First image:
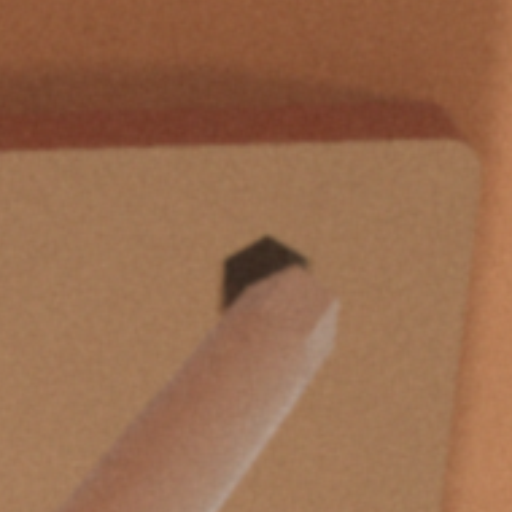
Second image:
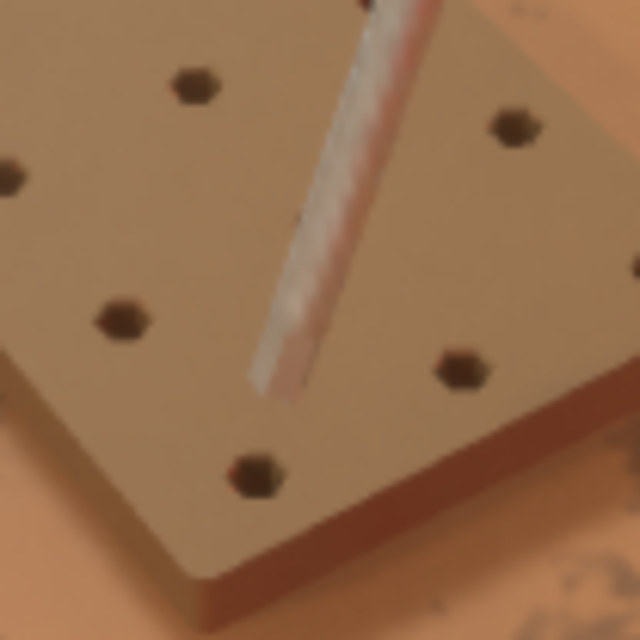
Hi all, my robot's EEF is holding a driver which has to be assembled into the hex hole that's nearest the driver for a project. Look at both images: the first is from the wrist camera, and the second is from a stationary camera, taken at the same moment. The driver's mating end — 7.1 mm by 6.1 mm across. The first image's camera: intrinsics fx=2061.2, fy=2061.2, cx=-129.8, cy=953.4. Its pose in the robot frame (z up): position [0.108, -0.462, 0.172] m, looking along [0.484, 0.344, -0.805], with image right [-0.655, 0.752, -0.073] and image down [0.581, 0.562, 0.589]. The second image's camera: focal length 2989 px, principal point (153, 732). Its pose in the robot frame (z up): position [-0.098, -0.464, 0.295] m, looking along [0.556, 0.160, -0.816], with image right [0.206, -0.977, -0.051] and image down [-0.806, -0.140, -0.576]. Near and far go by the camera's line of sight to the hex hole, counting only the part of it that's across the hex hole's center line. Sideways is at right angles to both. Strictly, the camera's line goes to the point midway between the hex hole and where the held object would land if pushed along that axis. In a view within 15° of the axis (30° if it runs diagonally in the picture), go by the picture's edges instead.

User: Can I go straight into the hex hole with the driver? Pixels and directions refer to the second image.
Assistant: Not yet. Swing the driver's rear end 17° to the left and 10° toward the viewer, pivoting on its leading end. Shift the driver 2.5 mm to the left and 4.0 mm away from the viewer. Then guide it straight in.
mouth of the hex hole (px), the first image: (264, 284)
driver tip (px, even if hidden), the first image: (292, 315)
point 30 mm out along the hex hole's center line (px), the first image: (301, 433)
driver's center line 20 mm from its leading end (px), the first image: (209, 420)
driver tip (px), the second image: (276, 386)
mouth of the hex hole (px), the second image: (257, 475)
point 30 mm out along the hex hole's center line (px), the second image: (251, 307)
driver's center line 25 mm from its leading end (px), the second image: (336, 213)
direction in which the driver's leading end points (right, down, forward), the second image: [-0.24, 0.69, 0.68]
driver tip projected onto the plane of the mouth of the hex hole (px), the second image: (279, 499)
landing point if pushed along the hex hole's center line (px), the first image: (267, 222)
